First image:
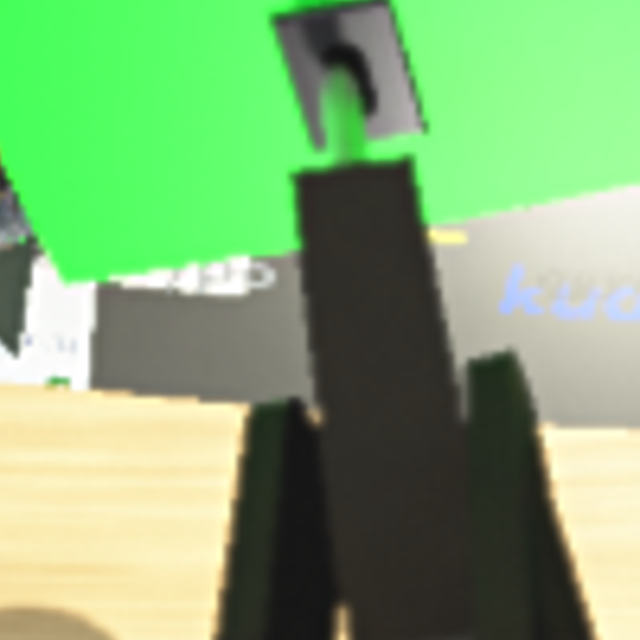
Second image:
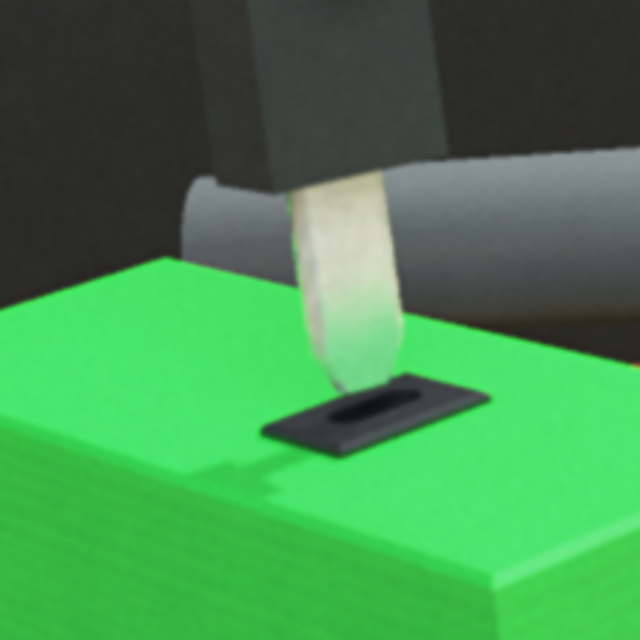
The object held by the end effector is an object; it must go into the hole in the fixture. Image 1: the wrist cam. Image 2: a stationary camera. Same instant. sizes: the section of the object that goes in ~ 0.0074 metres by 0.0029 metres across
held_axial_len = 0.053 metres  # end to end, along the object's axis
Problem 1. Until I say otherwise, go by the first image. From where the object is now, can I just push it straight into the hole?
No. Tilt the object's tail end 4.3° left, pivoting on its leading end. Twist it 8.0° counterclockwise, as seen from its tail end. Shift the object 0.9 mm right and 1.2 mm away from the camera. Then slide it straight in.
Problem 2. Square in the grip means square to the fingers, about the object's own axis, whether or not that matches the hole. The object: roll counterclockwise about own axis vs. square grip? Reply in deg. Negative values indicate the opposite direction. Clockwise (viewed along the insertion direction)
-12.2
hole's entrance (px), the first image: (350, 81)
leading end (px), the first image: (338, 87)
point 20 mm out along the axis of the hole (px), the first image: (358, 267)
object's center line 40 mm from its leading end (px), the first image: (405, 523)
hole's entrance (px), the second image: (374, 406)
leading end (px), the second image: (362, 385)
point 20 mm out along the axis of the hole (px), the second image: (339, 133)
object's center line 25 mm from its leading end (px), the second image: (313, 35)
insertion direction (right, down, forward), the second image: [0.13, 0.97, 0.22]
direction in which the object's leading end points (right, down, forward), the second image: [0.14, 0.98, 0.14]
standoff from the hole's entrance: 2.1 mm
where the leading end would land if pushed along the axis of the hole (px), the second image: (365, 413)
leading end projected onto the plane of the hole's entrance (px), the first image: (337, 69)
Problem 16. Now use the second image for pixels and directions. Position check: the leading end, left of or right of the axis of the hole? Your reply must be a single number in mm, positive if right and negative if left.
-0.7
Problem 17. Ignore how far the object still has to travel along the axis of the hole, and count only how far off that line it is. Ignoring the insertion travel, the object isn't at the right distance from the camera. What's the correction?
Move it farther from the camera.
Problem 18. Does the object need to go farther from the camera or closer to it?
Farther from the camera, by 1.4 mm.
